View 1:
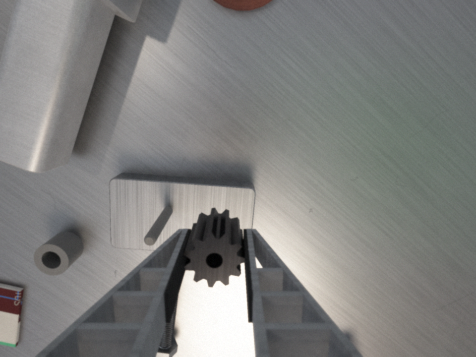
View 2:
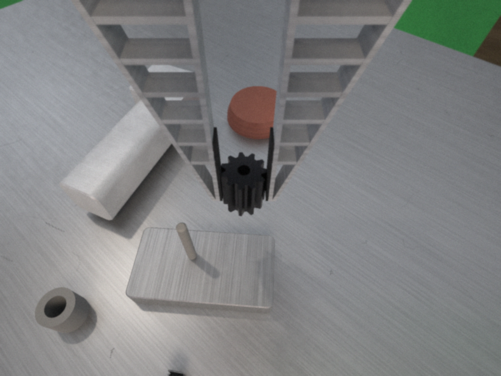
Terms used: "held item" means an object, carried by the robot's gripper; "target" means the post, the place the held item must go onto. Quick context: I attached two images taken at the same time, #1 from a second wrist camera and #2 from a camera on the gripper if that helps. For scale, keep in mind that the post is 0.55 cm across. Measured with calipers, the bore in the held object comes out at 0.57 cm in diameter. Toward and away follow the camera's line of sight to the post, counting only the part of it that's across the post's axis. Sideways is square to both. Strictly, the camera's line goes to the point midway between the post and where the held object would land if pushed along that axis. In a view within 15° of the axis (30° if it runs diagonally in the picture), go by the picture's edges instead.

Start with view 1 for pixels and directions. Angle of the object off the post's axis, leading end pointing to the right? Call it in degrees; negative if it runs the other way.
-1

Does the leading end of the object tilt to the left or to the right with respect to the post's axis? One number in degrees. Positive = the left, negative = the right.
1

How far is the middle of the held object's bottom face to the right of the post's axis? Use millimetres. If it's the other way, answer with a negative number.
25.4

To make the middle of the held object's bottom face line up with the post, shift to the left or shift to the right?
left

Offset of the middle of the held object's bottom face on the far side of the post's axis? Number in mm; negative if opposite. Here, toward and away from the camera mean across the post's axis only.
-21.4

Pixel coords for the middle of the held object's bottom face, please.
[217, 231]

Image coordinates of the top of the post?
[149, 241]

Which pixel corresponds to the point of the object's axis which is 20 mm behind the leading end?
[214, 256]

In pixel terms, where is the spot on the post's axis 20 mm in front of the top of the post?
[134, 264]

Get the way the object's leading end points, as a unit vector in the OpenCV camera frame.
[-0.01, -0.23, 0.97]

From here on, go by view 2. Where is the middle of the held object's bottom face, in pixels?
[243, 197]

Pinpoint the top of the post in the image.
[180, 226]

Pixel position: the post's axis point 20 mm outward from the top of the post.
[173, 206]

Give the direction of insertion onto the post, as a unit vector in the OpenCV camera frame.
[0.00, 0.57, 0.82]

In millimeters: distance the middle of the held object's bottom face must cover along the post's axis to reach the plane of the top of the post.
11.2 mm

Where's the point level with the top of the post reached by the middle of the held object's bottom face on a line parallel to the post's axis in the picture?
[243, 209]

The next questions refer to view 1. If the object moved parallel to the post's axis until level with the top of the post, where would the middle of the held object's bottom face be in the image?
[218, 220]

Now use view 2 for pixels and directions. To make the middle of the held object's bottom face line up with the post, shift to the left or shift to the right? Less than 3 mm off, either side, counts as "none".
left

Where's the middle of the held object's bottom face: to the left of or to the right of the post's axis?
right
